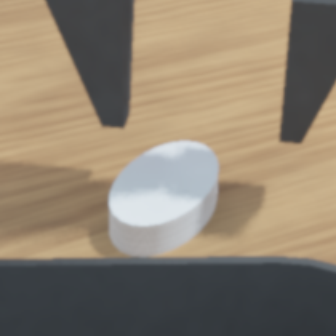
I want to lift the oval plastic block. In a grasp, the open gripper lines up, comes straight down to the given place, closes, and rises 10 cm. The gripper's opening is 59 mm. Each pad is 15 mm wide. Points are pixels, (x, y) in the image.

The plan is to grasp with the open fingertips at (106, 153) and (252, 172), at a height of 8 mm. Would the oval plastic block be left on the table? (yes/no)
no
